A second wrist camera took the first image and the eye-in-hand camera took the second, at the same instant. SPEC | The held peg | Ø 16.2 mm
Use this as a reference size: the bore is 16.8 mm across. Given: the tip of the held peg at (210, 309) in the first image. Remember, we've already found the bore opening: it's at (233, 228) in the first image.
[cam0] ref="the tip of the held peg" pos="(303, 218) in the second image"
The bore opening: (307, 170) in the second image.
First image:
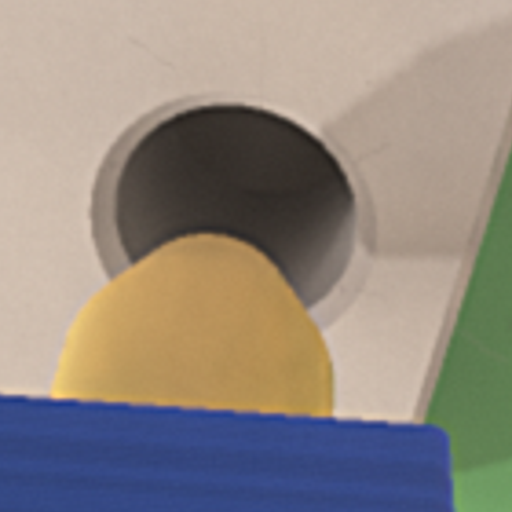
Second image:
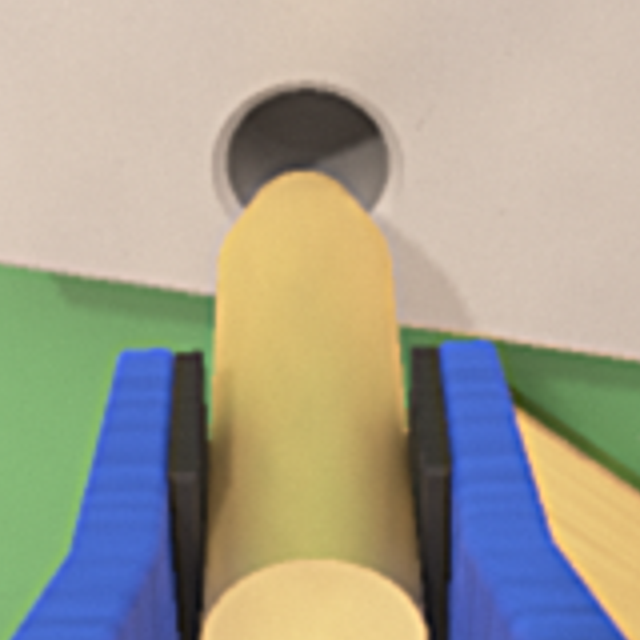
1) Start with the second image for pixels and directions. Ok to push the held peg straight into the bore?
Not yet. Tilt the held peg's rear end 2 degrees left and 3 degrees to the near side, pivoting on its tip. Then slide it straight in.
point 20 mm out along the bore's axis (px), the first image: (192, 377)
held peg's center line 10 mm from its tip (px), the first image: (197, 385)
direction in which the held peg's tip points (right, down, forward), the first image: [-0.01, -0.54, 0.84]
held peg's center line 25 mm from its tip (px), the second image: (306, 359)
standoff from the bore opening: 11 mm
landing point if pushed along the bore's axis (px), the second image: (306, 169)
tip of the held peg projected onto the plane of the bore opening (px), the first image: (232, 229)
